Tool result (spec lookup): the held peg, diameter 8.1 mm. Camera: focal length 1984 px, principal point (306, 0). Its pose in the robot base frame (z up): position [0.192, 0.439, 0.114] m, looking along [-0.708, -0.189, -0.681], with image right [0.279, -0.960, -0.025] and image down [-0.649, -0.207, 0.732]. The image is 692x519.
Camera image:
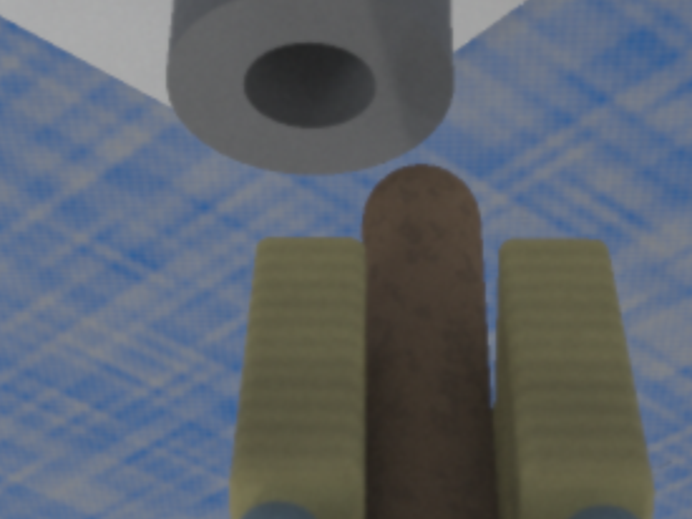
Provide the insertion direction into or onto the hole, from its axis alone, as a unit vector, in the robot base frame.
[0.00, 0.00, -1.00]

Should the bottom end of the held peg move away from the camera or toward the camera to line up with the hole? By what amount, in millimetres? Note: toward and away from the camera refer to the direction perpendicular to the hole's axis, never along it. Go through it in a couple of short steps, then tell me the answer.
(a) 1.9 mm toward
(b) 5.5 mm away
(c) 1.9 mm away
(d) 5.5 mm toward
Tip at (419, 176), hole at (309, 86)
Gap along the axis ≈ 3.5 mm
Pushed straight in, it lands at (419, 137)
Its miss has a component of 50.8 px away from the camera
Scale that way ≈ 9.23 px/mm
Offset = 50.8 / 9.23 = 5.5 mm
=> d

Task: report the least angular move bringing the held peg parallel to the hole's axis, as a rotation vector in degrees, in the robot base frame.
[-1, 0, 0]

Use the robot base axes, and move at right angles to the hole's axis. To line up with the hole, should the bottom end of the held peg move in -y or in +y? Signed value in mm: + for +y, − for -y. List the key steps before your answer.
Move right ≈ -7.6 mm, along [0.30, -0.96, 0.00]
Move away from the camera ≈ -5.5 mm, along [-0.96, -0.30, 0.00]
y: -7.6 × -0.96 + -5.5 × -0.3 = 8.9 mm
=> +8.9
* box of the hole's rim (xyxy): [243, 42, 375, 128]
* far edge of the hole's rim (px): (310, 128)
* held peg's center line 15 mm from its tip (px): (426, 364)
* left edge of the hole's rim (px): (243, 85)
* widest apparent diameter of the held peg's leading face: 53 px
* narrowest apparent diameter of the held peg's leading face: 32 px
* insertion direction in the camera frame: [0.02, -0.73, 0.68]
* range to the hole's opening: 13.6 cm
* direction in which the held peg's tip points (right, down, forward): [0.01, -0.74, 0.67]
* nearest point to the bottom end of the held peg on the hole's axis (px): (308, 125)
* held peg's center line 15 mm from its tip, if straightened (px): (423, 362)
